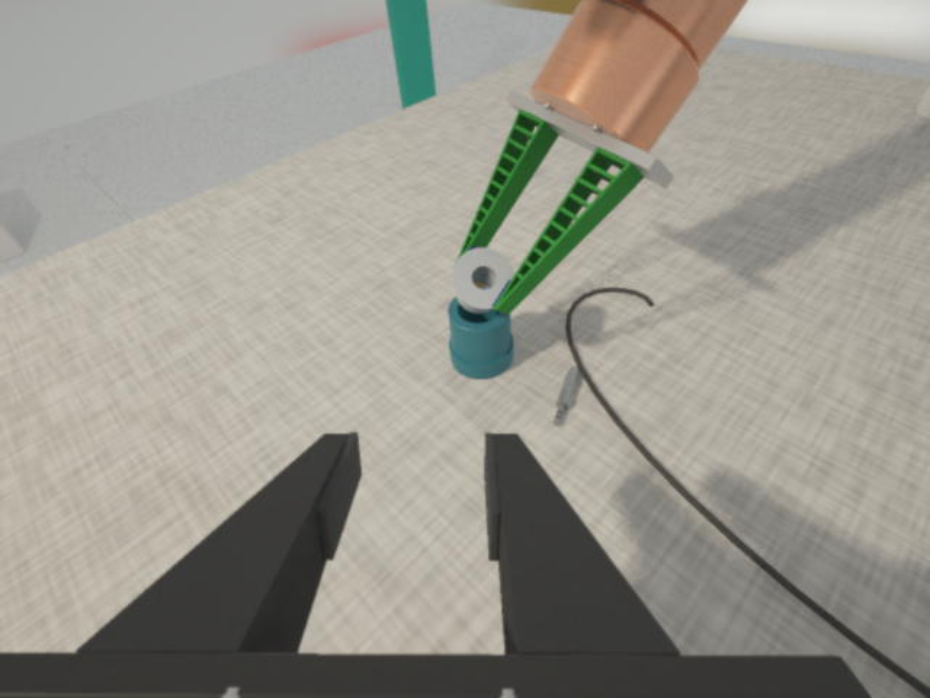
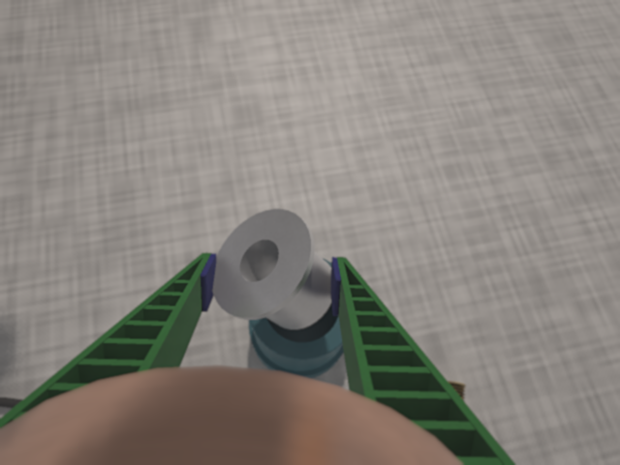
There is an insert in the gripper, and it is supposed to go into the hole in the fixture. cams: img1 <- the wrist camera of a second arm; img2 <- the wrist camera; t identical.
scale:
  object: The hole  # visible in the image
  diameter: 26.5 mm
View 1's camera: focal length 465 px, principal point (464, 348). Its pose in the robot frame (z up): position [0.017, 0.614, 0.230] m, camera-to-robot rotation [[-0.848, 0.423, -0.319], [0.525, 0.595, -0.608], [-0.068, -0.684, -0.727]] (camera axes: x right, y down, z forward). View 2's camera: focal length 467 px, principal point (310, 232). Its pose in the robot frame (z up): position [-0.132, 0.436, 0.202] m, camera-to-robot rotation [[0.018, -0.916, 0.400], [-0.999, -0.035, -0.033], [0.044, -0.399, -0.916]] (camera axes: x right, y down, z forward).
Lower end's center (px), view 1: (477, 292)
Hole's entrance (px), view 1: (478, 308)
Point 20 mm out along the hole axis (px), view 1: (477, 282)
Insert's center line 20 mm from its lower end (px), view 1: (483, 280)
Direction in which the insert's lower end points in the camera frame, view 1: [-0.11, 0.21, 0.97]
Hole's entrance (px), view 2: (302, 304)
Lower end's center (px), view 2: (300, 291)
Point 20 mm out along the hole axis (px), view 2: (304, 287)
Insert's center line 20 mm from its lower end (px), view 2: (266, 265)
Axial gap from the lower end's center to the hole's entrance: 13.5 mm
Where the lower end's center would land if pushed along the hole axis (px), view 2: (299, 302)
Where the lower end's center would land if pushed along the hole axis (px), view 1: (478, 309)
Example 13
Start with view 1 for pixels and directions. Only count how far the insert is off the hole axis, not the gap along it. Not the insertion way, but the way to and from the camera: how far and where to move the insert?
1.3 mm farther from the camera
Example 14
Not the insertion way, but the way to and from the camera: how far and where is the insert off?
1.3 mm too close to the camera
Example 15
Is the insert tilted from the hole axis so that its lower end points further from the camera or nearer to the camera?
Further
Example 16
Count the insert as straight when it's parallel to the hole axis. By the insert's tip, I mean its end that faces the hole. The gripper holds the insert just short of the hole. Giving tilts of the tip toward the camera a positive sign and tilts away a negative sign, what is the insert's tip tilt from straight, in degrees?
-32°
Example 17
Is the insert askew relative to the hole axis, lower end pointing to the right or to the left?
Left
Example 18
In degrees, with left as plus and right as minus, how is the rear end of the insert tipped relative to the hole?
-9°
